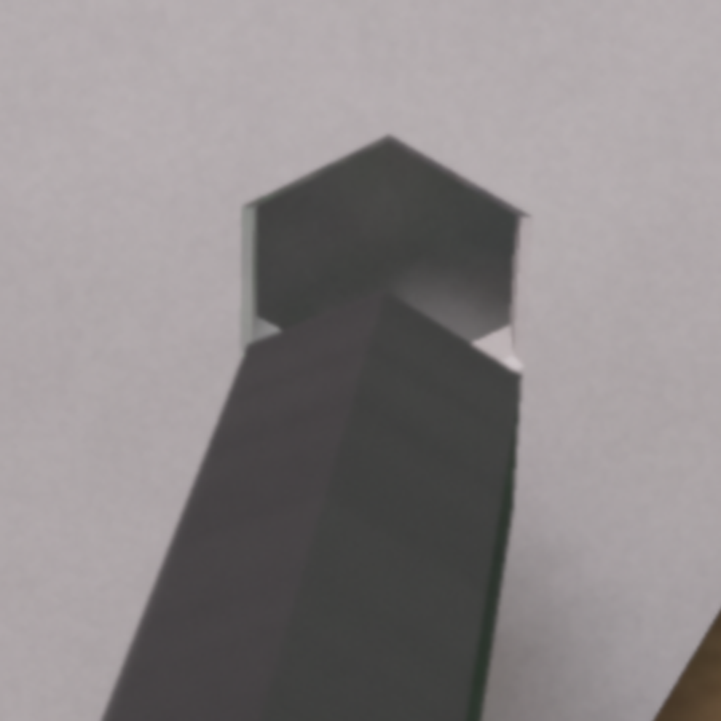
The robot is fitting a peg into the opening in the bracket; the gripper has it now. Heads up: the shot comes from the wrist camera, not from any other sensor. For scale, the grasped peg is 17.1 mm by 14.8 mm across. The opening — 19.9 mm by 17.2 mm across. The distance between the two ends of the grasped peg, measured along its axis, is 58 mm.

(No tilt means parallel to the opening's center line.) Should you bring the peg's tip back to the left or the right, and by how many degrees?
The left, 8.1°

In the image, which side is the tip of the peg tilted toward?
Right

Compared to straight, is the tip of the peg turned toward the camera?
Yes

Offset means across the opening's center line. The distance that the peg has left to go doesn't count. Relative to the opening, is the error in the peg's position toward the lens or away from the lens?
Toward the lens
